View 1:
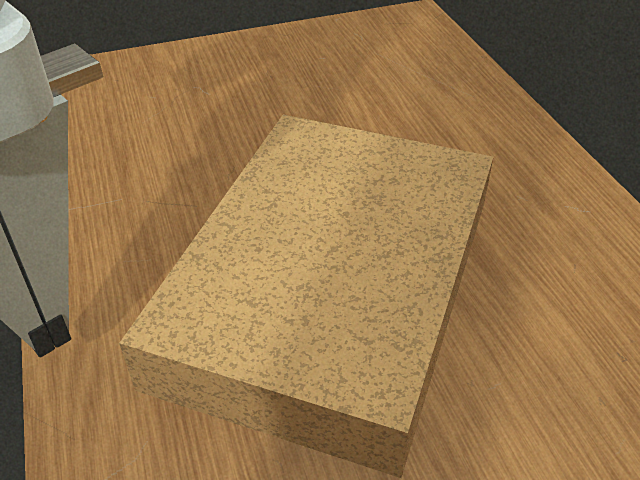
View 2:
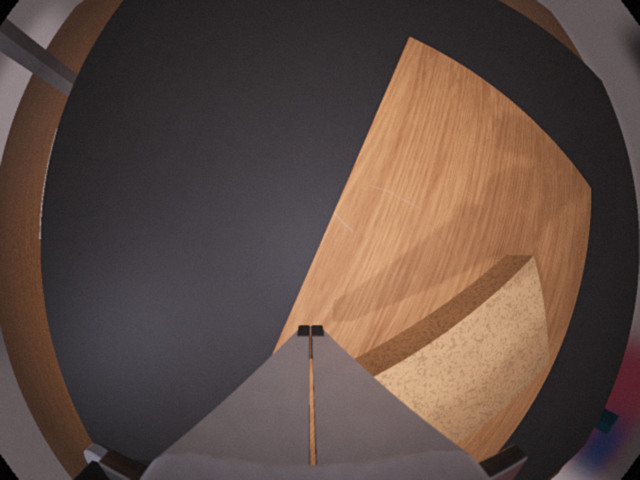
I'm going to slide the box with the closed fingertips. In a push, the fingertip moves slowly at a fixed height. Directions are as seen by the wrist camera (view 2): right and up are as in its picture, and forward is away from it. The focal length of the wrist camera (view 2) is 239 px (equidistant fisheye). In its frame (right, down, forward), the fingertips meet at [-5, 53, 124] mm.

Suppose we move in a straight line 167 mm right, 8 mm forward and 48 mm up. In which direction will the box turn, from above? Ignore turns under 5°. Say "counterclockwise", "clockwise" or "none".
none

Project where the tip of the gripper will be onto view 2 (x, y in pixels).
[532, 246]

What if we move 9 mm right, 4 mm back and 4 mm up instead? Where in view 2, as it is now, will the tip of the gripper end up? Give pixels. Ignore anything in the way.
[328, 333]

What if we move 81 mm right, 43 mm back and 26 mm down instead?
[475, 400]
